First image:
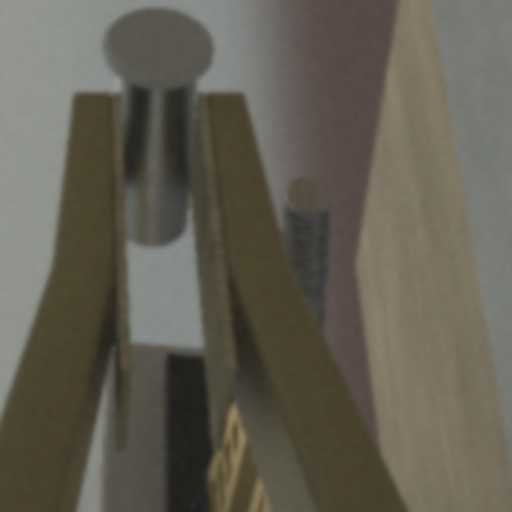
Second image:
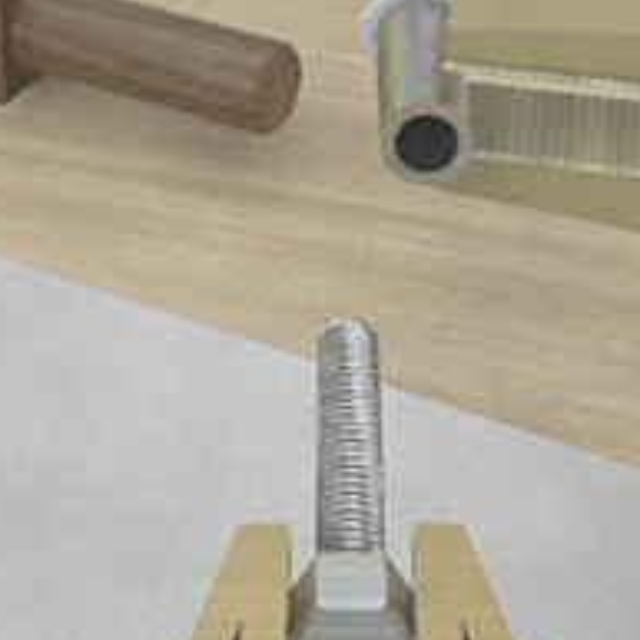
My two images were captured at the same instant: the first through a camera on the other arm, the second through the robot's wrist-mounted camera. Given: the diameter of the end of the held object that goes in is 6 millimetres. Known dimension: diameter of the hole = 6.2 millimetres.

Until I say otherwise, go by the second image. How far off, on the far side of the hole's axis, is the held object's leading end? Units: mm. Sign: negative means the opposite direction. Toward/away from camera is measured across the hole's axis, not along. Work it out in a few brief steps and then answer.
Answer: The second image: leading end at [348, 341], hole at [426, 143]
The first image: leading end at [307, 194], hole at [150, 216]
Let g be the gap along the axis, d the offset away from the second image's camera, and s the offset to the right in the second image
s ≈ -8.2 mm
In the second image it looks 18.3 mm out along the axis: 0.46 g + 0.89 d + 0.04 s = 18.3
In the first image it looks -4.0 mm out along the axis: 0.66 g + 0.01 d + 0.75 s = -4.0
Solving: g = 3.0 mm, d = 19.4 mm
Final answer: +19.4
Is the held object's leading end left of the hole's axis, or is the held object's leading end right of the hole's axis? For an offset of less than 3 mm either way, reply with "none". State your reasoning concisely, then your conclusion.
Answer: Leading end at [348, 341], hole at [426, 143]
Gap along the axis ≈ 3.0 mm
Pushed straight in, it lands at [348, 324]
Its miss has a component of 85.9 px left
Scale that way ≈ 10.41 px/mm
Offset = 85.9 / 10.41 = 8.3 mm
Final answer: Left
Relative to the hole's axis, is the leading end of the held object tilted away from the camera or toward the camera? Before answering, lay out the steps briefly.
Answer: If it were straight, the held object would be seen about 32° from end-on
It's seen about 36° from end-on
Its rear end leans 36 - 32 = 4° away from the camera, so its leading end points toward the camera
Final answer: Toward
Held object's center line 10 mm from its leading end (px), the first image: [304, 249]
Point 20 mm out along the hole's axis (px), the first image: [145, 326]
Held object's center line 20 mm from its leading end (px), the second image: [349, 479]
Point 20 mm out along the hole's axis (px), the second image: [435, 250]
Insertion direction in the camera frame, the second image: [0.00, -0.33, 0.94]
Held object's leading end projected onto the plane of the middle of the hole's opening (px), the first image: [309, 176]
